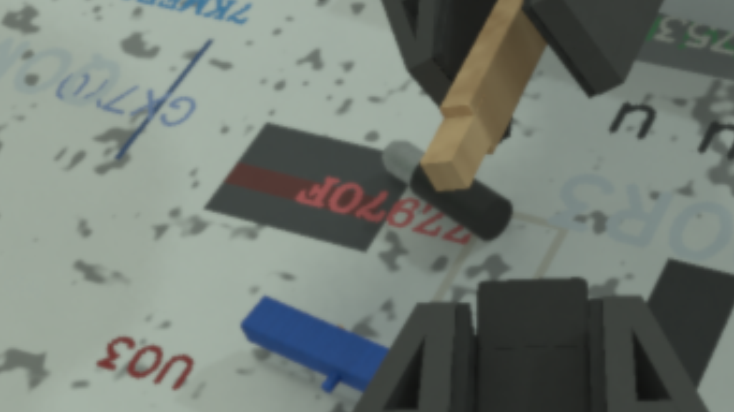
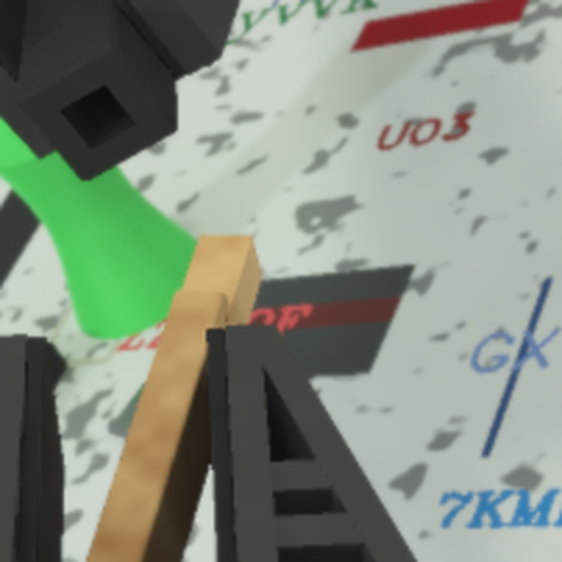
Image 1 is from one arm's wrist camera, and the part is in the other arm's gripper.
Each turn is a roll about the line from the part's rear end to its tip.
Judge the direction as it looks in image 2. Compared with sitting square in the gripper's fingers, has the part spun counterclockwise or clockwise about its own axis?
Counterclockwise
